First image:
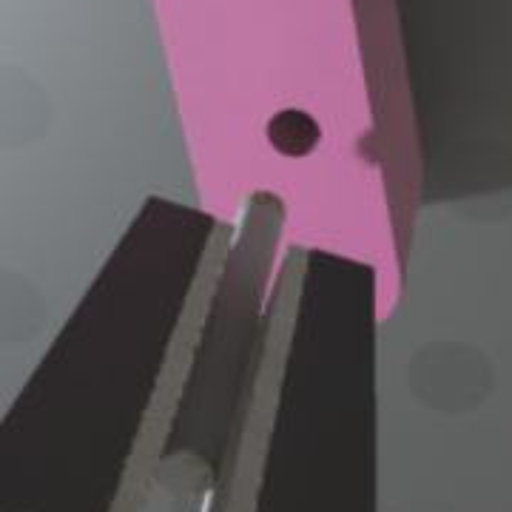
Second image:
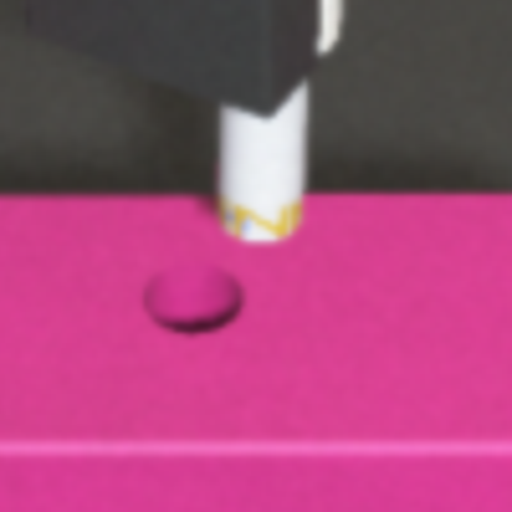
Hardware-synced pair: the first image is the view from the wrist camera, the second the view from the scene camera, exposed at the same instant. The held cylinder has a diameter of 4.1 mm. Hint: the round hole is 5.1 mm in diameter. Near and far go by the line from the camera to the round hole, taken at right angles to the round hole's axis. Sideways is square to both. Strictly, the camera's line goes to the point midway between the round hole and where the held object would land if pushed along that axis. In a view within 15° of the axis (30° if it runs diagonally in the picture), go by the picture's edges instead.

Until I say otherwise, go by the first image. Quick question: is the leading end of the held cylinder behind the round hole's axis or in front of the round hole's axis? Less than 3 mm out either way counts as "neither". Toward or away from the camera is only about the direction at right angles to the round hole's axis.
Behind

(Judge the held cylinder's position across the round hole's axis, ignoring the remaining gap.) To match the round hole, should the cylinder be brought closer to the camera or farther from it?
Closer
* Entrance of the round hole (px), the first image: [293, 133]
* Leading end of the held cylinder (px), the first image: [263, 209]
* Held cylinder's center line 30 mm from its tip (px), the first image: [185, 472]
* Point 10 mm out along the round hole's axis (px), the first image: [270, 189]
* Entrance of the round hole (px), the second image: [193, 298]
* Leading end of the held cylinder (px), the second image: [259, 216]
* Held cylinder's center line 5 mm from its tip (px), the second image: [262, 138]
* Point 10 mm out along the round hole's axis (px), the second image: [190, 153]
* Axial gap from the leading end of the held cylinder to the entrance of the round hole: 7.4 mm
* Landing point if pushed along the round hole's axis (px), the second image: [259, 323]
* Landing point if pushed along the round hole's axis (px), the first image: [281, 166]

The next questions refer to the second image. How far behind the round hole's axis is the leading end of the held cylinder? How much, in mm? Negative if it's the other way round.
-1.8
